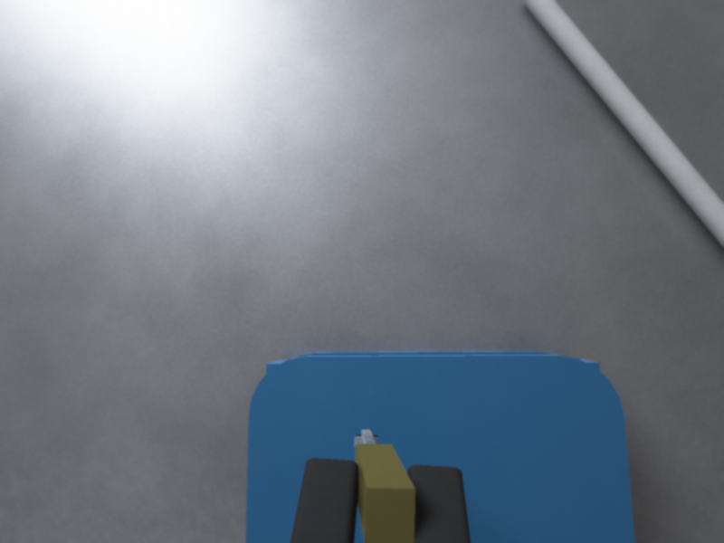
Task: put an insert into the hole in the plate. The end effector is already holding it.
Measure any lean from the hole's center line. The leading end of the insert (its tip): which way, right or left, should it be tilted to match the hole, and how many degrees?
Right, 7.9°
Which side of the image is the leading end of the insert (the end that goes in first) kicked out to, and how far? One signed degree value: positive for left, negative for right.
7.9°
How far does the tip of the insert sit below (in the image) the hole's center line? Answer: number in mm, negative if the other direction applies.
-4
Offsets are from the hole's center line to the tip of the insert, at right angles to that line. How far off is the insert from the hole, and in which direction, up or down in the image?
4 mm up
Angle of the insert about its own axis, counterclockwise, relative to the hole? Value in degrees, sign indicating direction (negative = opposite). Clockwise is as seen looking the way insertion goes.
-2.8
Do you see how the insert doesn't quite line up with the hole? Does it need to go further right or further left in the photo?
It needs to go further left.
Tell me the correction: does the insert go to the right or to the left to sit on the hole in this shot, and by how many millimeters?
To the left, 1 millimeter
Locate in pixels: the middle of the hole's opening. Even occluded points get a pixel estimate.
(366, 440)
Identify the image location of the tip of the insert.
(365, 440)
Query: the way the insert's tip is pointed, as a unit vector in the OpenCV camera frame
[-0.08, 0.12, 0.99]
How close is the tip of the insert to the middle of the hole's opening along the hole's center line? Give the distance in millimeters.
Can't tell exactly from nearly end-on: about 14 to 26 mm. A side view would help.
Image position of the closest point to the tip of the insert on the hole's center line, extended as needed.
(362, 461)
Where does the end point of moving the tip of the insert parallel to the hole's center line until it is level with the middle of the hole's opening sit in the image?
(368, 422)
